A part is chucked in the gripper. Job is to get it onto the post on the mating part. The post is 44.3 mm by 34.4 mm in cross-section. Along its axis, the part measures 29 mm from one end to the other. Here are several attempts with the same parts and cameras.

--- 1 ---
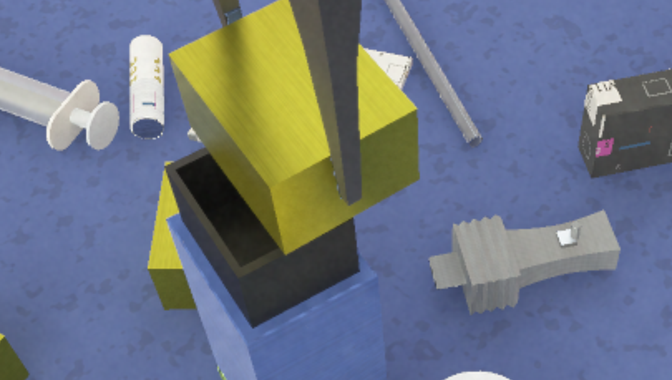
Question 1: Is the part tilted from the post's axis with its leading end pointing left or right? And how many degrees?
1° right
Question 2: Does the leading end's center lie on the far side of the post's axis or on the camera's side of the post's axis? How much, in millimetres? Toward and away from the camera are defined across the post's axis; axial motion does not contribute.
4.6 mm to the far side
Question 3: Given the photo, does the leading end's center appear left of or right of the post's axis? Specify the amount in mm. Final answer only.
14.0 mm right
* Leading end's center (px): (302, 153)
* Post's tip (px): (257, 192)
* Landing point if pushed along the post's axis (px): (305, 169)
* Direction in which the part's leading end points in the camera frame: [0.03, 0.52, 0.85]

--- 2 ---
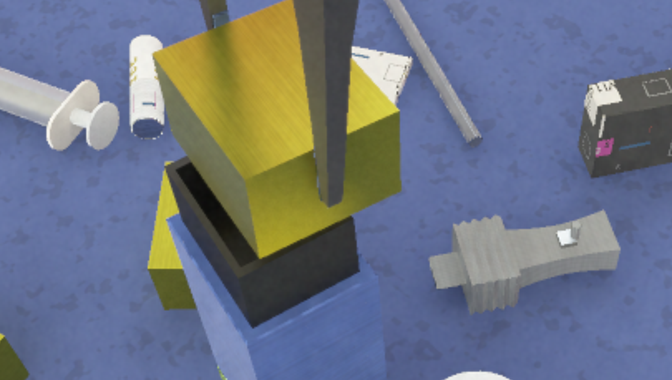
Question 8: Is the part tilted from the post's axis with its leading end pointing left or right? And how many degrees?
2° left
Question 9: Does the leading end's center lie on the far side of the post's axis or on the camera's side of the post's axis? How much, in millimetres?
0.4 mm to the far side
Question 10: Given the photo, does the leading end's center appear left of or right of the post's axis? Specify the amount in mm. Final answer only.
8.6 mm right
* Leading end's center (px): (284, 163)
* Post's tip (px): (257, 192)
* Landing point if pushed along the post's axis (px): (288, 184)
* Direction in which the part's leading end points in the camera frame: [0.01, 0.60, 0.80]

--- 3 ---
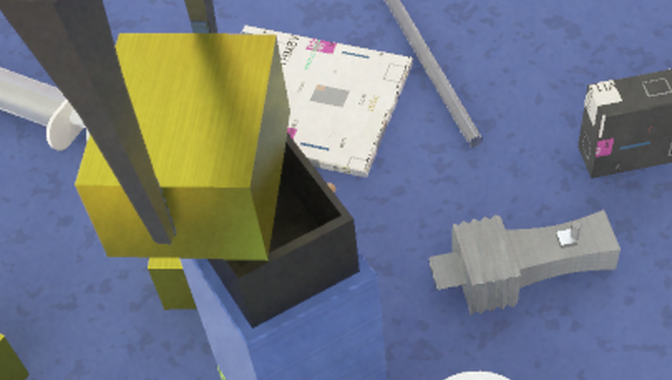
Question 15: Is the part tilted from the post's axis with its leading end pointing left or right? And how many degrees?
0°
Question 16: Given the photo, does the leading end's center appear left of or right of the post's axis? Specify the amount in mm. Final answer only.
13.1 mm left
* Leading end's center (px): (203, 181)
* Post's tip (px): (257, 192)
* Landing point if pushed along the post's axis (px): (207, 194)
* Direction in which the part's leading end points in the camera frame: [0.04, 0.57, 0.82]

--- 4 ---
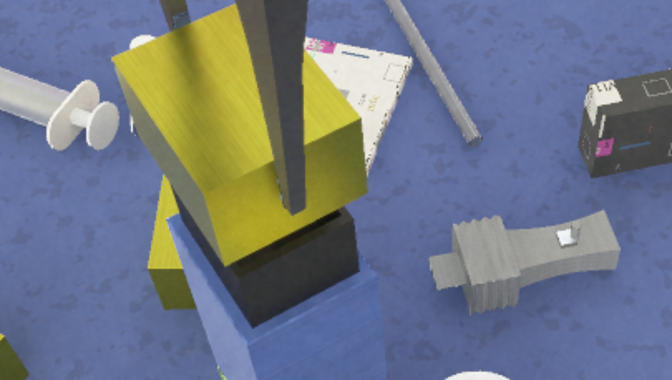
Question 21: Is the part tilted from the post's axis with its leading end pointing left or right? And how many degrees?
0°
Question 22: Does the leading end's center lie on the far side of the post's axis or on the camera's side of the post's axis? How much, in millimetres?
0.0 mm
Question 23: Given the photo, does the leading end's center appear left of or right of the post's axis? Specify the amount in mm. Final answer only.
0.0 mm
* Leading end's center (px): (250, 164)
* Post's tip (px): (257, 192)
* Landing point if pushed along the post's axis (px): (257, 192)
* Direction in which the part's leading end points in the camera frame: [0.03, 0.55, 0.83]

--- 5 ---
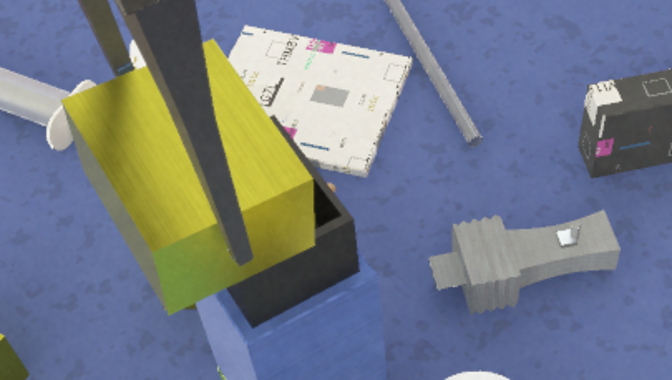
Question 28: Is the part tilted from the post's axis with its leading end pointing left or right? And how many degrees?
4° left
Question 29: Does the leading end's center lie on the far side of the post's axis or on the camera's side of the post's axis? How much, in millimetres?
5.3 mm to the camera's side
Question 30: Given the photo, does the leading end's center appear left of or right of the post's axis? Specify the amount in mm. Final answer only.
16.1 mm left
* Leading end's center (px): (197, 208)
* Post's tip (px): (257, 192)
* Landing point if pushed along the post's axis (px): (201, 221)
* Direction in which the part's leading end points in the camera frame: [-0.05, 0.52, 0.85]
